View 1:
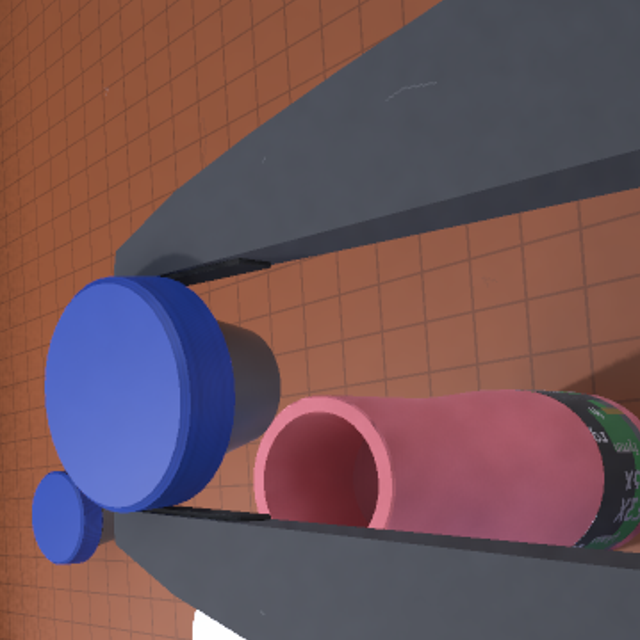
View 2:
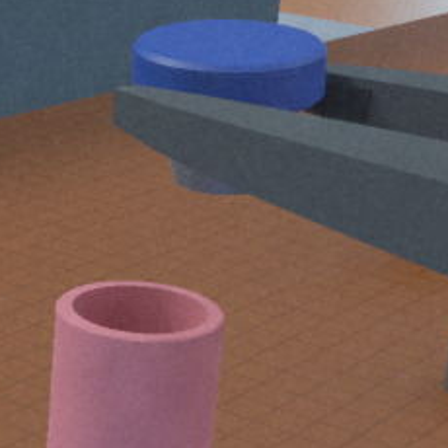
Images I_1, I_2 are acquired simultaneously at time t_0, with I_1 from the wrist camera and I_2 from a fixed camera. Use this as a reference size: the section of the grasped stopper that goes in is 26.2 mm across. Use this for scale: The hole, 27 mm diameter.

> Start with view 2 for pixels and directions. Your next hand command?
Tilt the grasped stopper's back end 3° right and 4° away from the camera, pivoting on its leading end. Move the grasped stopper 14.0 mm left and 11.2 mm toward the camera. Then guide it straight in.
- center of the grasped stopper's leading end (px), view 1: (236, 385)
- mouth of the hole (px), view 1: (317, 483)
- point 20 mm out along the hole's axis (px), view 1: (238, 485)
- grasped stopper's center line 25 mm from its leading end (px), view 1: (118, 395)
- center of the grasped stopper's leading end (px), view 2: (223, 178)
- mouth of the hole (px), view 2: (140, 308)
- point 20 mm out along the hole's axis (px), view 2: (148, 211)
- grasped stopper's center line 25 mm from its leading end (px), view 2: (228, 54)
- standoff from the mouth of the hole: 24.8 mm
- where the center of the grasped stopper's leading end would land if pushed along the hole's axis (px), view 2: (212, 296)
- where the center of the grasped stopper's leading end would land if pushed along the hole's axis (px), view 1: (336, 389)
